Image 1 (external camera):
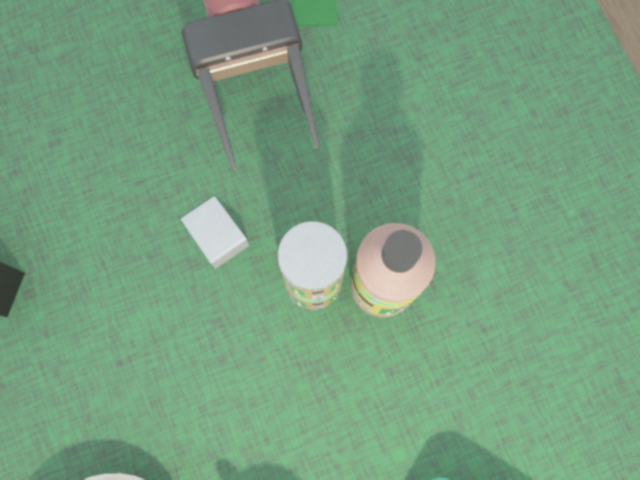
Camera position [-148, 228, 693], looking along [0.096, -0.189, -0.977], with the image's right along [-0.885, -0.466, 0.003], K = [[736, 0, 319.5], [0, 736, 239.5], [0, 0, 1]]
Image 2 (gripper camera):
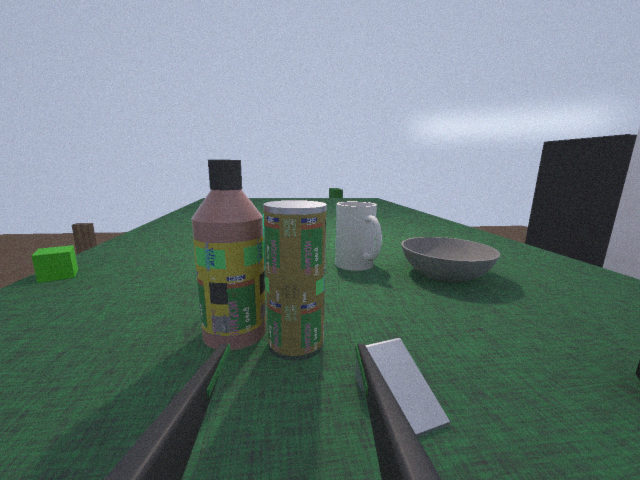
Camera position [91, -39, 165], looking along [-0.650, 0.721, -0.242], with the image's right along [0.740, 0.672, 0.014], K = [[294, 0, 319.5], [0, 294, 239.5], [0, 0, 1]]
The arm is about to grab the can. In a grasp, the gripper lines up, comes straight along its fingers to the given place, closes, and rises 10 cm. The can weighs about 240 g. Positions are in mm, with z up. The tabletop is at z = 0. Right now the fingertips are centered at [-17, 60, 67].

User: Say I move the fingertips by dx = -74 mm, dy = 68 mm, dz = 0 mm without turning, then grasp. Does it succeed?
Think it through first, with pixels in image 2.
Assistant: Open fingertips: [253, 279] and [332, 279]
Their height above the table: 67 mm
Way in: clear.
The fingers overlap it by 22 mm from their tips.
Width at the pads: 51 mm
Once gripped, the pads press on it about 10° from head-on.
Weight: about 240 g
Center of mass: [295, 277]
The pads can hold that.
Answer: Yes

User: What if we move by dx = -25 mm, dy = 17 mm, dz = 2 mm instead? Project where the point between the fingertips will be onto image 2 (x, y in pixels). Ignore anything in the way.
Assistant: [286, 316]

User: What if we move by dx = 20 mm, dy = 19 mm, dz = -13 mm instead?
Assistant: [342, 365]

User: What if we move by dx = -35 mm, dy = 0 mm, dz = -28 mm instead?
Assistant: [257, 361]
